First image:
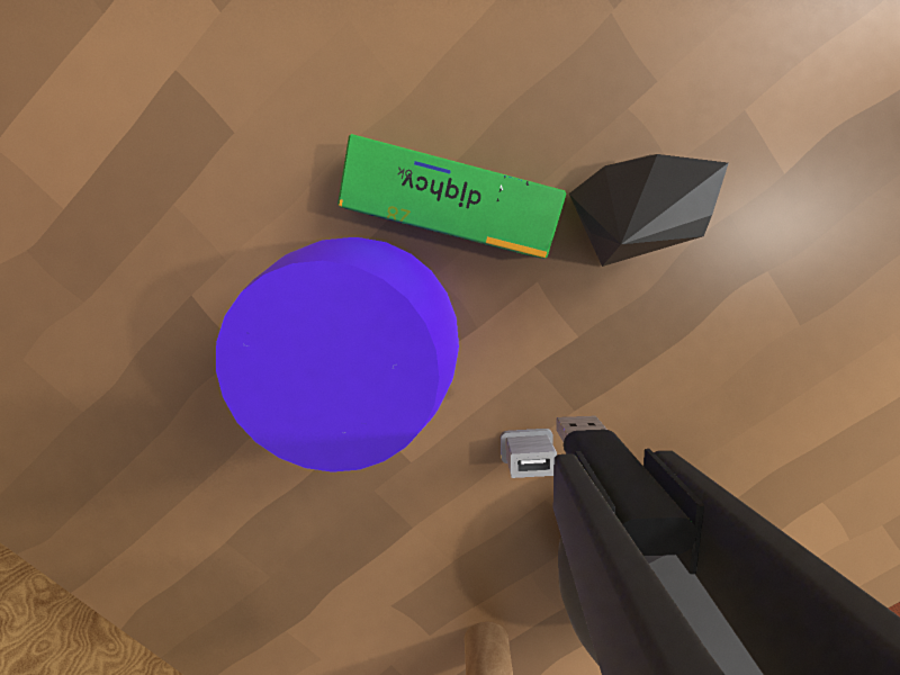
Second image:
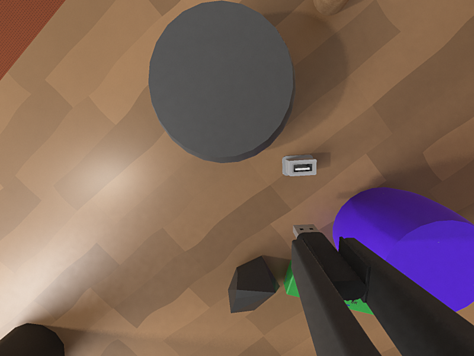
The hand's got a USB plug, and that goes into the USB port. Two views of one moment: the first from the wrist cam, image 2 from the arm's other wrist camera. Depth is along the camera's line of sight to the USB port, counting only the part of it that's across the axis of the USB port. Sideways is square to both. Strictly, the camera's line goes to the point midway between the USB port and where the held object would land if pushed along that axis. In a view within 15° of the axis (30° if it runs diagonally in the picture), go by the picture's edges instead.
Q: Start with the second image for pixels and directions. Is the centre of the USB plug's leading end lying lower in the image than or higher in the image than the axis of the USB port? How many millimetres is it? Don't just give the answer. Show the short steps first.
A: Tip at [303, 227], USB port at [302, 167]
Gap along the axis ≈ 26.0 mm
Pushed straight in, it lands at [292, 211]
Its miss has a component of 43.8 px down in the image
Scale that way ≈ 1.39 px/mm
Offset = 43.8 / 1.39 = 31.5 mm
Answer: lower, 31.5 mm
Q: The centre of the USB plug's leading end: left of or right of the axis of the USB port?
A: left
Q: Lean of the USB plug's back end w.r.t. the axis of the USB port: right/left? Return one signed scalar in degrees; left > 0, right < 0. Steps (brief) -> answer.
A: Tip at [303, 227]
30 mm back along its center line: [324, 260]
If it were straight, that would be at [323, 259]
The difference has a component of 1.2 px right
At about 2.33 px/mm, that's 1.2 / 2.33 = 0.5 mm
Its back end leans asin(0.5 / 30) = 1° that way, so its tip points left
Answer: -1
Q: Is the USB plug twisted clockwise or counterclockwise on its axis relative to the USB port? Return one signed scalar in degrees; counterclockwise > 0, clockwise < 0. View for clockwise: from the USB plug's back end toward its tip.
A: -1
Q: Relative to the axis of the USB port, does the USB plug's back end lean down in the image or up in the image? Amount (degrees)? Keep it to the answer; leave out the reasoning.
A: down, 1°
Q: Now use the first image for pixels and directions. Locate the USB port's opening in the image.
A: [533, 464]
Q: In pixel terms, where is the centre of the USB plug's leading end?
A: [575, 423]
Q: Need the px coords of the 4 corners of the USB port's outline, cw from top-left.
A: [517, 460], [549, 458], [549, 469], [517, 471]
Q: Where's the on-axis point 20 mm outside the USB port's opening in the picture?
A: [546, 498]
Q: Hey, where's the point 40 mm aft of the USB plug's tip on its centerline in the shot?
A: [638, 512]
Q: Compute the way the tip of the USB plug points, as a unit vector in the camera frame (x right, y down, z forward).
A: [0.01, -0.22, 0.97]
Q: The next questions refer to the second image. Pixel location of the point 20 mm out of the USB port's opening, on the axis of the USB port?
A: [313, 173]
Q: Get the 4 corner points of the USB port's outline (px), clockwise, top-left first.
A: [293, 164], [312, 163], [312, 171], [293, 172]
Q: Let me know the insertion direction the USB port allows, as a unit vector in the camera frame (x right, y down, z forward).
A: [0.03, -0.20, 0.98]
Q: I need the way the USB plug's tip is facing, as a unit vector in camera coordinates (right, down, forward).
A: [0.01, -0.22, 0.97]
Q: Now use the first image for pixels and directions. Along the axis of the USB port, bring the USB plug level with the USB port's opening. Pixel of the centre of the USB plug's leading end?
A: [552, 390]
